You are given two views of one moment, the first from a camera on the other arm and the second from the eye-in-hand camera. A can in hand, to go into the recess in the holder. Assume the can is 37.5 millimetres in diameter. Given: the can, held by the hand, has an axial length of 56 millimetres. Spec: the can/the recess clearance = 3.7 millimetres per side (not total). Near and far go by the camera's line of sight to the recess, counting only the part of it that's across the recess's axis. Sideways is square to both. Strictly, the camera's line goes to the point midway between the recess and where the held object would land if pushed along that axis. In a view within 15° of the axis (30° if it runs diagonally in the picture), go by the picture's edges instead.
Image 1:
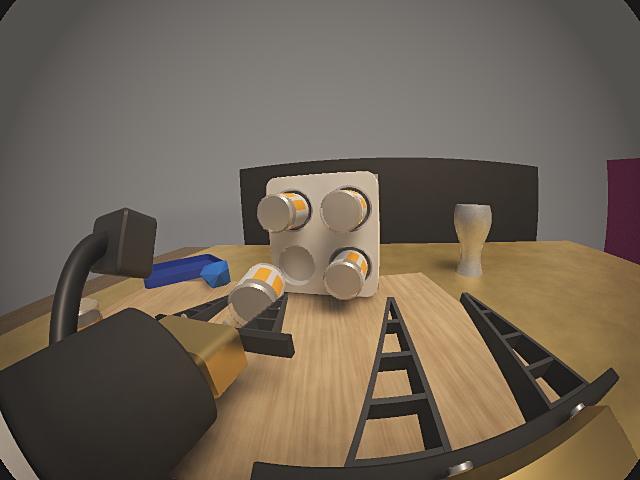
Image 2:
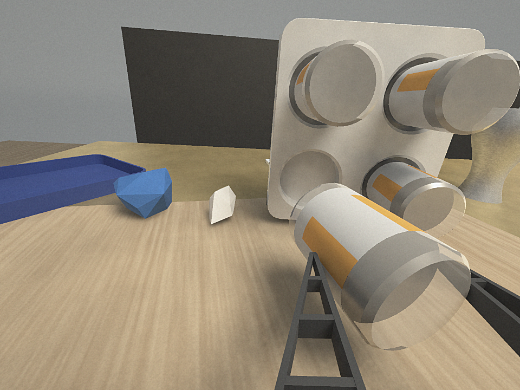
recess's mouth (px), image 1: [295, 265]
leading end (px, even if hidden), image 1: [265, 281]
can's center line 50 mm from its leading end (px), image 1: [253, 304]
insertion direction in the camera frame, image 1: [0.27, -0.18, 0.95]
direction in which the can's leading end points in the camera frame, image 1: [-0.02, -0.17, 0.98]
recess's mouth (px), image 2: [309, 181]
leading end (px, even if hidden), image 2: [322, 216]
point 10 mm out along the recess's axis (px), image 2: [312, 185]
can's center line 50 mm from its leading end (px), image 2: [404, 292]
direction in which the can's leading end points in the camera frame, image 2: [-0.26, -0.38, 0.89]
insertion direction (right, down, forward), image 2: [0.03, -0.38, 0.93]
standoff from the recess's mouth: 63 mm
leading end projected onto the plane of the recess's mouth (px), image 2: [303, 177]
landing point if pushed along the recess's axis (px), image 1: [291, 263]

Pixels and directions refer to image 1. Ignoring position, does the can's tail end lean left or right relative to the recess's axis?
right

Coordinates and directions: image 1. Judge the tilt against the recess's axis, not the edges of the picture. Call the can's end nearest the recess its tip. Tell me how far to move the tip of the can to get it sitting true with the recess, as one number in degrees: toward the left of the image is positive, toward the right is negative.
-17°

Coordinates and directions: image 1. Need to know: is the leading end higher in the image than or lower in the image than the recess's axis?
higher

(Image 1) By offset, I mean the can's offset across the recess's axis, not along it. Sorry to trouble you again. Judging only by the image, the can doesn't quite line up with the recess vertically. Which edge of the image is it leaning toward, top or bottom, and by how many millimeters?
Top, 2 mm

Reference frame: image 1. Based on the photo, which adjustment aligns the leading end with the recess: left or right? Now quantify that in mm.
right, 5 mm
